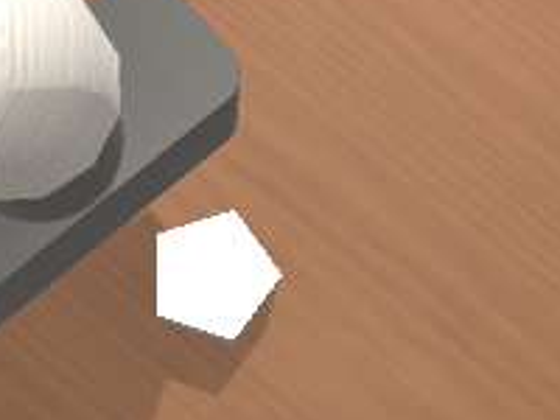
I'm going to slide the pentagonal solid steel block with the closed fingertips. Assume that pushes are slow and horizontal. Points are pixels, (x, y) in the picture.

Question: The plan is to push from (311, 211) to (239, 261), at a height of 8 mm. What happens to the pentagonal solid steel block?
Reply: It slides along with almost no turn.

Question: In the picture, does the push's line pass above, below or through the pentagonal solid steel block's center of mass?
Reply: Through it

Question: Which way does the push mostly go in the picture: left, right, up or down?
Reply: left
